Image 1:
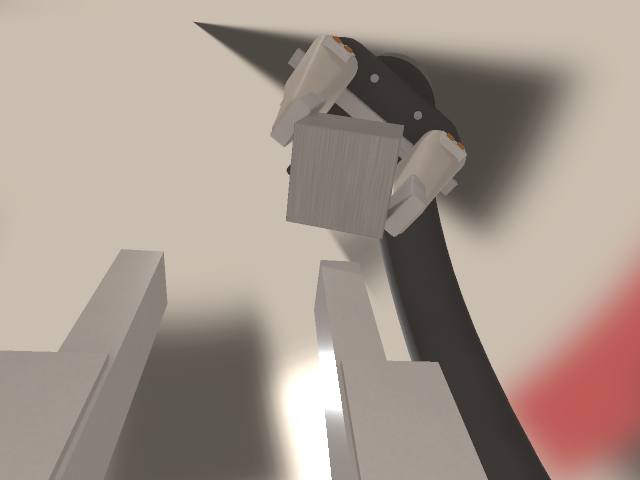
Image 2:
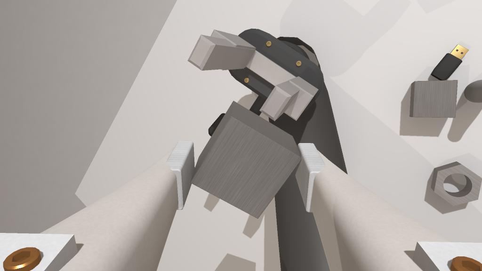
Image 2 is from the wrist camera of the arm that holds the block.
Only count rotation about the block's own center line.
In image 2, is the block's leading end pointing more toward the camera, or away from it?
Away

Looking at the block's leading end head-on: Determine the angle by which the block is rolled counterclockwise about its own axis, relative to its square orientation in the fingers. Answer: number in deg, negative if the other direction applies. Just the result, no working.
+31

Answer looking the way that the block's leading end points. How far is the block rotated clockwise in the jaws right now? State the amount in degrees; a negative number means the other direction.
+31
